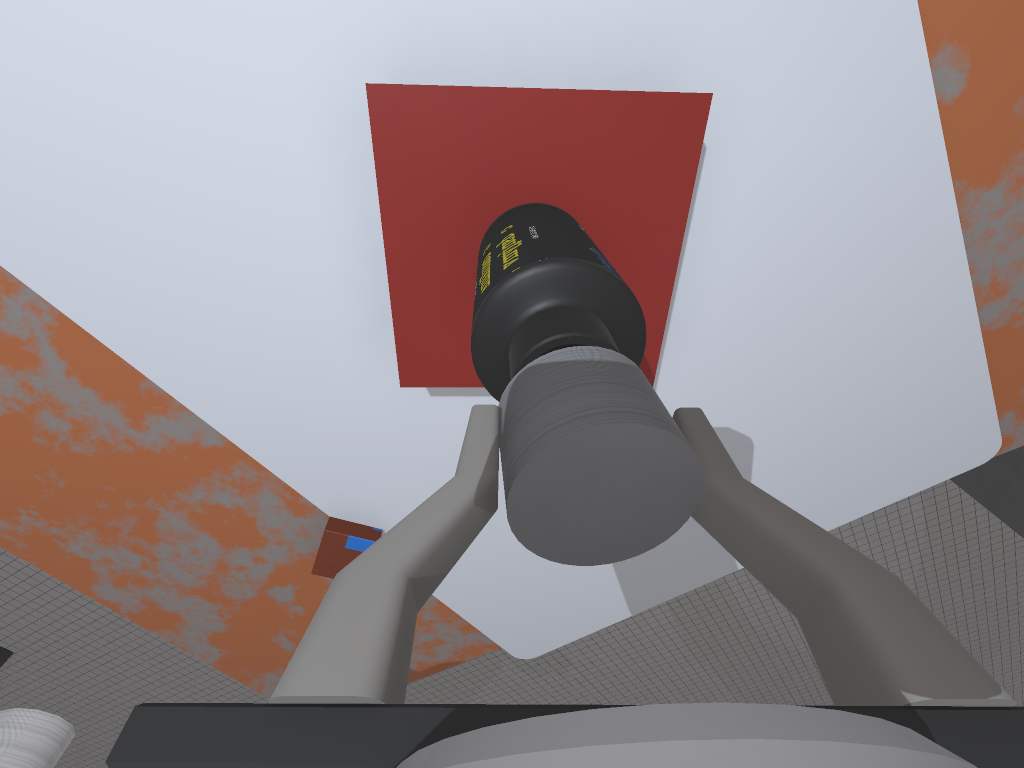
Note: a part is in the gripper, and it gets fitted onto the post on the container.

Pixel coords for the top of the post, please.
(570, 387)
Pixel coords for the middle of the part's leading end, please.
(574, 414)
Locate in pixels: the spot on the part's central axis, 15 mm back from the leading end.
(590, 458)
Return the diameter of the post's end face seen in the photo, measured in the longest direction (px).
114
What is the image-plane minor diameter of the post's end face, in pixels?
95
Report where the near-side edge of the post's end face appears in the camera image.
(556, 338)
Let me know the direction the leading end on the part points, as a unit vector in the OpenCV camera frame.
[-0.09, -0.53, 0.85]
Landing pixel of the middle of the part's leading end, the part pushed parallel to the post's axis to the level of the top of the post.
(567, 388)
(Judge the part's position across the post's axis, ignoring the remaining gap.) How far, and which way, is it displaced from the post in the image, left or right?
0.7 mm left
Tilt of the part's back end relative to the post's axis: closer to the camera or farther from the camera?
Farther
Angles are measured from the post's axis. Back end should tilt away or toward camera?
toward
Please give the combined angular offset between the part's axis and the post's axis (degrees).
4
